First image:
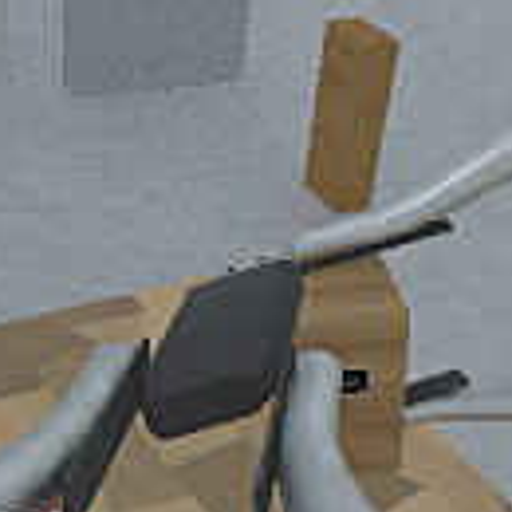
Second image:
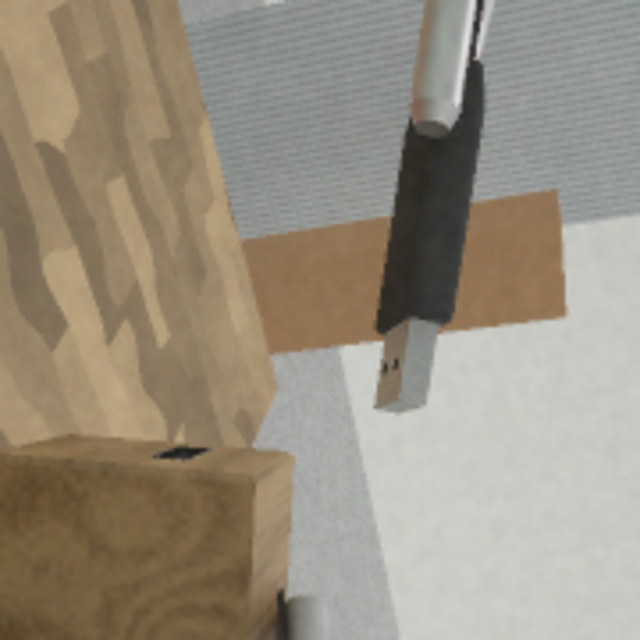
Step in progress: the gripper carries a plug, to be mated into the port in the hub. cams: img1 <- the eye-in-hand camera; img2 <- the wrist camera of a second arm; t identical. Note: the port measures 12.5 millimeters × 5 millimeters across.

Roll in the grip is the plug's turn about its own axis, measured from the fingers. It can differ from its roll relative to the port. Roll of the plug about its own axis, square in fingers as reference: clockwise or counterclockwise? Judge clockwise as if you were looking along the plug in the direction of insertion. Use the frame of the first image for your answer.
counterclockwise

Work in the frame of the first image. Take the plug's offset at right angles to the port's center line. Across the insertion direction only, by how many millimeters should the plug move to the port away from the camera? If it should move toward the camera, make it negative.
+31.0 mm

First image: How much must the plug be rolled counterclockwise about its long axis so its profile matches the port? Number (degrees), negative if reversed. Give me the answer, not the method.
-21

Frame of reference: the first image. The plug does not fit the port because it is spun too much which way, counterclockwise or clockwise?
counterclockwise

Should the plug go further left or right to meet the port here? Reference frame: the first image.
right

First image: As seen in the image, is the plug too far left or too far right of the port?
Too far left

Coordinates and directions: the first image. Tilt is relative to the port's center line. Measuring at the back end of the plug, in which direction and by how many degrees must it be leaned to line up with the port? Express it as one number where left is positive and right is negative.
-12°

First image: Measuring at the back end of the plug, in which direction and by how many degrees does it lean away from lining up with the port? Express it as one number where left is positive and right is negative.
+12°

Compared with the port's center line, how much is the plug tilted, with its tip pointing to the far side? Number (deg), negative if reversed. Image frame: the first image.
7

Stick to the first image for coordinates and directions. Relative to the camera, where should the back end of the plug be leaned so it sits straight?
Away from the camera

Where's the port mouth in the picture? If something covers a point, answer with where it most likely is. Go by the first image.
x=334, y=383

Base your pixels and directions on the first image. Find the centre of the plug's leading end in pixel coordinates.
x=255, y=264

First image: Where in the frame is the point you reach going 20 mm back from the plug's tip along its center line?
x=237, y=312

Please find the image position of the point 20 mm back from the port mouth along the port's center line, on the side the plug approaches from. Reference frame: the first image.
x=355, y=443

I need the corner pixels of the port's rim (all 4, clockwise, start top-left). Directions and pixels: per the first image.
x=301, y=373, x=368, y=369, x=367, y=392, x=301, y=397

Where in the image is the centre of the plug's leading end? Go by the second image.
x=399, y=407

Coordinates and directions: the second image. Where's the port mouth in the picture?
x=182, y=453

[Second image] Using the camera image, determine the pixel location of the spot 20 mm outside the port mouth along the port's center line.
x=186, y=302

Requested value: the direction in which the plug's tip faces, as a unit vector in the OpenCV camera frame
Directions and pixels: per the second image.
[-0.15, 0.99, 0.00]

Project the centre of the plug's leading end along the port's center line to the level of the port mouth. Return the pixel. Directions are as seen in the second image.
x=395, y=455

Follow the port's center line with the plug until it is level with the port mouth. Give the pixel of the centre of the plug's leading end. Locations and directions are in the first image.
x=251, y=248

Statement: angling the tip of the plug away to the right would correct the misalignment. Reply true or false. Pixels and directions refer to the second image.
true

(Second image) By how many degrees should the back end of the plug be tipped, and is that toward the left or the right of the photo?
6°, toward the left.
